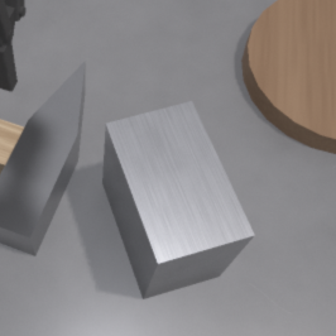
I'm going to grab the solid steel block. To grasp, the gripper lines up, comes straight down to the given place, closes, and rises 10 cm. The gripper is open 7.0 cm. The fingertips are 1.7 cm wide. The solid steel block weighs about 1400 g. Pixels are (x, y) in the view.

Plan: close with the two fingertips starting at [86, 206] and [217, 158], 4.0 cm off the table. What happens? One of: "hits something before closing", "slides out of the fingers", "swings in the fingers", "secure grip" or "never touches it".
secure grip
